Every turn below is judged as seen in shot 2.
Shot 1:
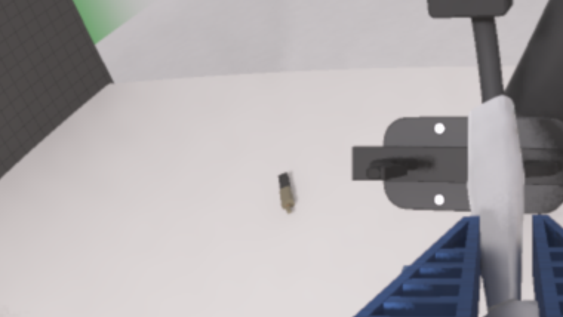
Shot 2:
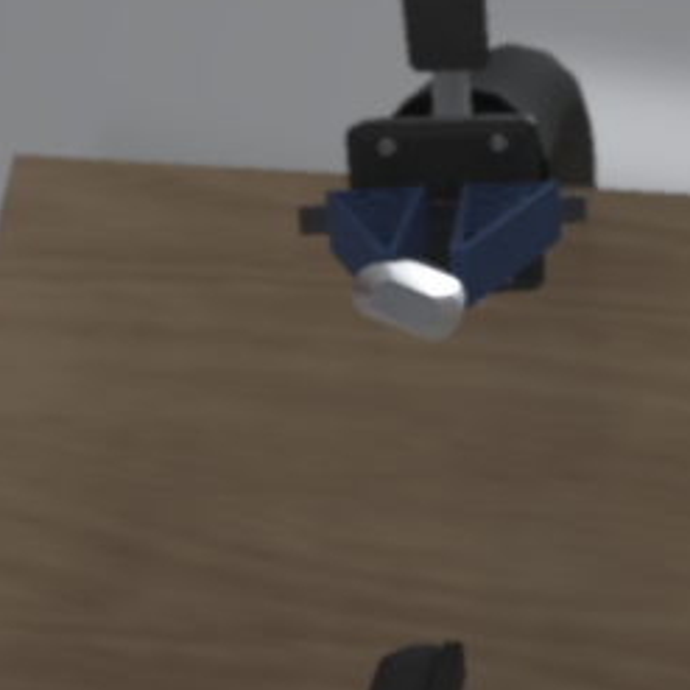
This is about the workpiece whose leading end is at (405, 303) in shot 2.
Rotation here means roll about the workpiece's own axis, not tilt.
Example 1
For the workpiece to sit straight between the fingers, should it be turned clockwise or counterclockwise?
Counterclockwise
